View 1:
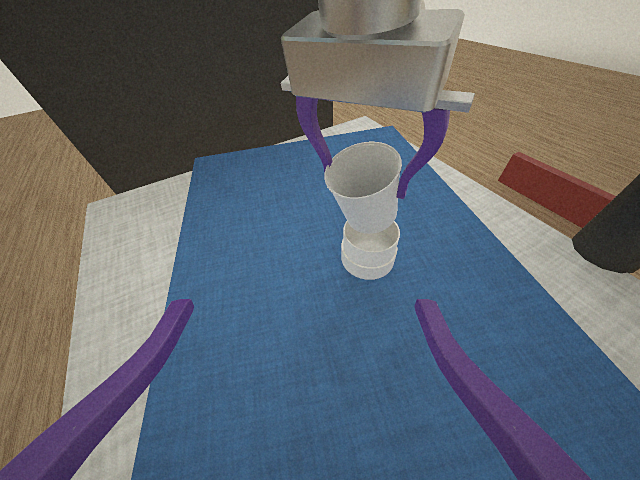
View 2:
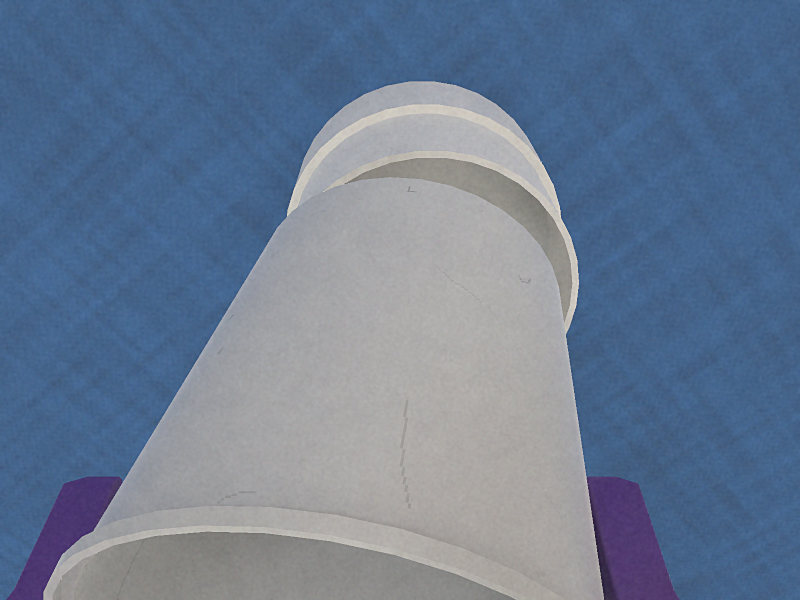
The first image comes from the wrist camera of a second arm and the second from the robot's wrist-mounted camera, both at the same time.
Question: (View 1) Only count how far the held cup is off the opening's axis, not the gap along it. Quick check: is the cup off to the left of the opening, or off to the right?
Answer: It's off to the left.
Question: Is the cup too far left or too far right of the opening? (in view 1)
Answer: left
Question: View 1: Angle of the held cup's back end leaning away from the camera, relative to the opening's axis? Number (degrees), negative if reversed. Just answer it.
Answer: -12
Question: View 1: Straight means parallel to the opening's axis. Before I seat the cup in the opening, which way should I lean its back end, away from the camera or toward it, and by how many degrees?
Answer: Away from the camera, by 12 degrees.
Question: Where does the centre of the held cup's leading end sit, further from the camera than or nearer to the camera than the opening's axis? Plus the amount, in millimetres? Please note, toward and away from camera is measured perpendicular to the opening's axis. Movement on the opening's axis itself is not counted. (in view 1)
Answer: 9 mm further
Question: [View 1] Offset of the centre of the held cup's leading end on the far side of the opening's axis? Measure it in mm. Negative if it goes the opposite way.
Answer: 9
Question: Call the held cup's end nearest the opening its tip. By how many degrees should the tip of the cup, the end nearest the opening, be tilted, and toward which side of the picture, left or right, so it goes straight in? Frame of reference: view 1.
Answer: 12° to the left
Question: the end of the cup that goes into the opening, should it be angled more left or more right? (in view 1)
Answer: left
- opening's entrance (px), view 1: [371, 230]
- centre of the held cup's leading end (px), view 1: [371, 212]
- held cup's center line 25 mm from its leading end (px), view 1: [367, 197]
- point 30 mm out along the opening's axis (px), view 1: [374, 210]
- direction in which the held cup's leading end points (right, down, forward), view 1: [0.30, 0.50, 0.81]
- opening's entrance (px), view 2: [428, 296]
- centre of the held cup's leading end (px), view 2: [407, 304]
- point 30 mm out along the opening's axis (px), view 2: [436, 378]
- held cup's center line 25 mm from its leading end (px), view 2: [385, 412]
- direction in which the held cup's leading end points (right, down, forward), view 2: [0.15, -0.67, 0.73]
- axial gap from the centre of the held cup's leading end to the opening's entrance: 18 mm
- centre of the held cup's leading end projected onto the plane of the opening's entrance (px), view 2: [405, 261]
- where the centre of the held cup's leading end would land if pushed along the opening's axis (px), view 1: [369, 224]
